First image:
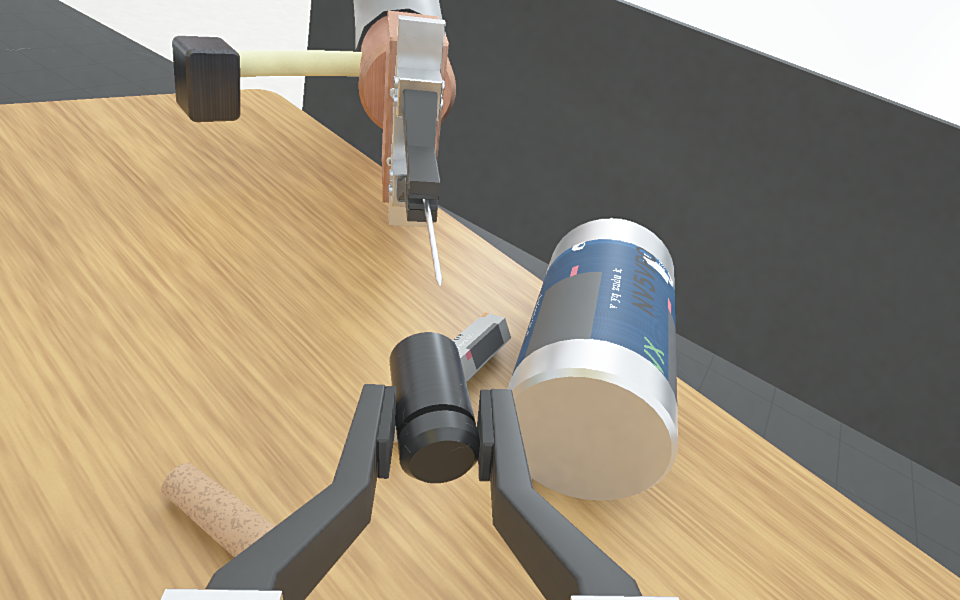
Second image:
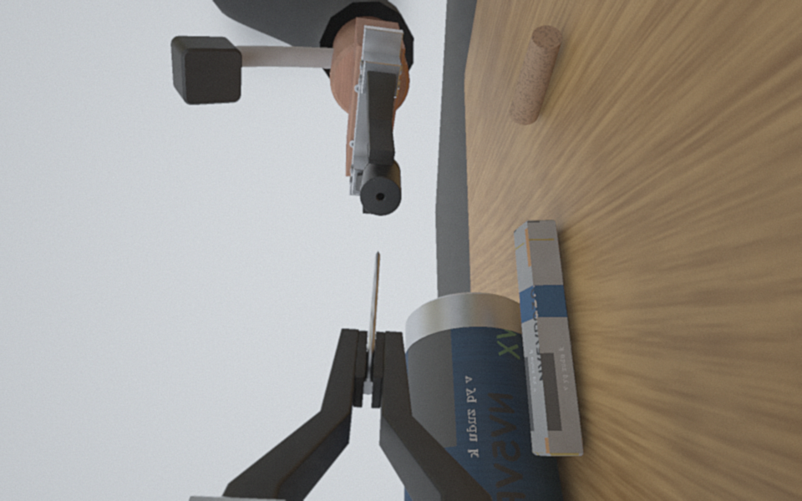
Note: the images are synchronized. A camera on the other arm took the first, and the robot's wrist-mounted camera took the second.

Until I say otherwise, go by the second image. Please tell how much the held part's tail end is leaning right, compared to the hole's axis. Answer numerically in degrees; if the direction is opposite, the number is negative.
-0.3
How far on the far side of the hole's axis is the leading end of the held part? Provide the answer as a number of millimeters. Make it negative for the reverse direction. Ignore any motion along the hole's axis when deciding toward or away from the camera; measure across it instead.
9
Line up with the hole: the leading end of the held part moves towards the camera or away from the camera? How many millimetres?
9 mm towards
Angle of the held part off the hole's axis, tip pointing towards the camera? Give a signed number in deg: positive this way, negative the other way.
2.2
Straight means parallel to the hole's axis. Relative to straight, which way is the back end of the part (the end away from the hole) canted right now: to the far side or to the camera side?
Far side
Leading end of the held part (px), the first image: [440, 286]
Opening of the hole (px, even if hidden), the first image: [424, 358]
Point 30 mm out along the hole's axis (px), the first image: [413, 291]
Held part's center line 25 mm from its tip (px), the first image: [433, 244]
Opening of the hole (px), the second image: [380, 197]
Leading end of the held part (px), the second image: [378, 251]
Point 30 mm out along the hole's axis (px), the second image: [378, 226]
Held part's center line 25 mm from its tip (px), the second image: [375, 288]
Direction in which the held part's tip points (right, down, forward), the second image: [0.00, -0.49, 0.87]
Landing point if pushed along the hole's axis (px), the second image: [380, 215]
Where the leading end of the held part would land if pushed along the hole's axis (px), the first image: [457, 358]
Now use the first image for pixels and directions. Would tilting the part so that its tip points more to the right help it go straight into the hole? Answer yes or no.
yes
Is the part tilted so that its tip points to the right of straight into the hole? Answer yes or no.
no
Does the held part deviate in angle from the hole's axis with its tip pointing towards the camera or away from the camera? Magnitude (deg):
0.2 degrees towards
